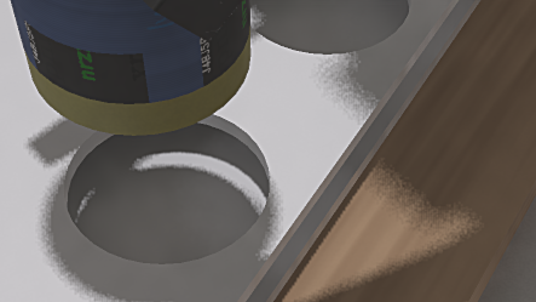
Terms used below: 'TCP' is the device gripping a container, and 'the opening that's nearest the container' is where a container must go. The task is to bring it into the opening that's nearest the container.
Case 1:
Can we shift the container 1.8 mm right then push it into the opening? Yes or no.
Yes. It's already straight, so go ahead.
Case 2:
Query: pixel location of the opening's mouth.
[167, 181]
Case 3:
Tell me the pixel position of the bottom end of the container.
[142, 61]
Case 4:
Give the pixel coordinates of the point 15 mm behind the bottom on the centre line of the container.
[134, 5]
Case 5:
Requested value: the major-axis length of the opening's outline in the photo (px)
206 px
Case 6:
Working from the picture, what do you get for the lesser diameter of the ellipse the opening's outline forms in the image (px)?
156 px
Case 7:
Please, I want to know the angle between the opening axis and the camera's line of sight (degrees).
42 deg
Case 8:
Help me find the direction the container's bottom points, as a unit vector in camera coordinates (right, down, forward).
[-0.04, 0.53, 0.85]
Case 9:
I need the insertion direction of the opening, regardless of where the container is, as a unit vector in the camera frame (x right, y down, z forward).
[-0.03, 0.53, 0.85]
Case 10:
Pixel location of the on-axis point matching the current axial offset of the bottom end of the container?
[150, 58]
